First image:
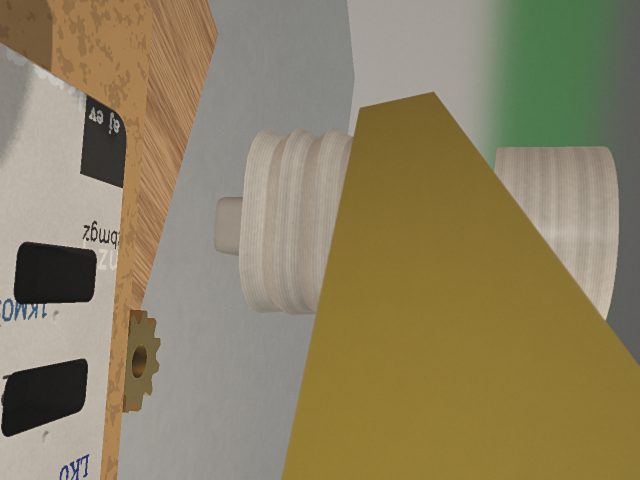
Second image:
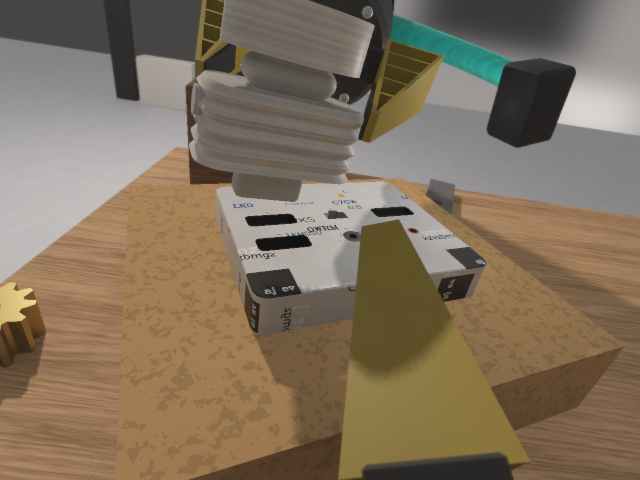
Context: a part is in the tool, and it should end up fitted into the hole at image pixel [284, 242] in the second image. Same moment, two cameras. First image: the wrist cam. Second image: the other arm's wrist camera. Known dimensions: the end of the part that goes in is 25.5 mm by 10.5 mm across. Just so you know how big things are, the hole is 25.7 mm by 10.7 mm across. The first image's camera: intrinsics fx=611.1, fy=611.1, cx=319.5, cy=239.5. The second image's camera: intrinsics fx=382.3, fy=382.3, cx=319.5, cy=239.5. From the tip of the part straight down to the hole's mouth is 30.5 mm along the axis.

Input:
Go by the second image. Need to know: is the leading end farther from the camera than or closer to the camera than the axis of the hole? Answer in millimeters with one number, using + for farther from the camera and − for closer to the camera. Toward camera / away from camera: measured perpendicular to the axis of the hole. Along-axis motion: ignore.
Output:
-14

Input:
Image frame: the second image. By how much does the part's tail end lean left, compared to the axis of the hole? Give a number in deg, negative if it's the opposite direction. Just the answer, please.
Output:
-8

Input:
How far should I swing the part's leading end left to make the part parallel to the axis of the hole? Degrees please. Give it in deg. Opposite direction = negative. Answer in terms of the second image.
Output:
-8

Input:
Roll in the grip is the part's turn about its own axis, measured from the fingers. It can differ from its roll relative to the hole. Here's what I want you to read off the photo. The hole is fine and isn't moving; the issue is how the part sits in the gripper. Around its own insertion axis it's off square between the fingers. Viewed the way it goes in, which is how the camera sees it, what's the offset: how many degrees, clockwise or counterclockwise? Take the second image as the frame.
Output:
29 degrees counterclockwise

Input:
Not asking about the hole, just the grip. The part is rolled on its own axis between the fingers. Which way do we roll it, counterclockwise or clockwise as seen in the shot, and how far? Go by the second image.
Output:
Clockwise, 29°

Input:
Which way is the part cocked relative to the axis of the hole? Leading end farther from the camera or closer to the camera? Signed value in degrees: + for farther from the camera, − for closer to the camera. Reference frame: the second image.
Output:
-3

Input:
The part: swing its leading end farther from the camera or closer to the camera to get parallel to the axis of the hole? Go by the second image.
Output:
Farther

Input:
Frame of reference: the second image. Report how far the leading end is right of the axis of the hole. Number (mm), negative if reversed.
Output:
-10

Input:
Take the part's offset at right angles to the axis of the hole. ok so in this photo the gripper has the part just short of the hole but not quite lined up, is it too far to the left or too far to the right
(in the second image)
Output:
too far to the left

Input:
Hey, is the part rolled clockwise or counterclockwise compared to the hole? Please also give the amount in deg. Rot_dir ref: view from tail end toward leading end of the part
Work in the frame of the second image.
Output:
1 degree clockwise
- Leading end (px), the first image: (242, 230)
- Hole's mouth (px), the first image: (59, 274)
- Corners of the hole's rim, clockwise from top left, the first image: (18, 240), (97, 250), (93, 302), (12, 304)
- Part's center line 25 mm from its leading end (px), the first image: (363, 235)
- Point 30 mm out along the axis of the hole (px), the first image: (213, 283)
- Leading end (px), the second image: (264, 194)
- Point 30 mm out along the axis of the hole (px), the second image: (289, 183)
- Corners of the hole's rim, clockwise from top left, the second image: (254, 239), (306, 234), (313, 246), (259, 251)
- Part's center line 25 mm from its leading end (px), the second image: (278, 130)
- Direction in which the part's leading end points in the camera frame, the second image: [-0.26, 0.85, 0.45]
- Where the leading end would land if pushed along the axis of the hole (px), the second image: (260, 258)
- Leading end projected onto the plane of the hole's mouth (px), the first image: (101, 225)

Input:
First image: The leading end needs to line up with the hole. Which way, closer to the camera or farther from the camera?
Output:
Closer

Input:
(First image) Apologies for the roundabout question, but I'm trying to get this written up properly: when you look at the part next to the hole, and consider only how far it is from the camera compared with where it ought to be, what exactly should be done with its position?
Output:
Move it closer to the camera
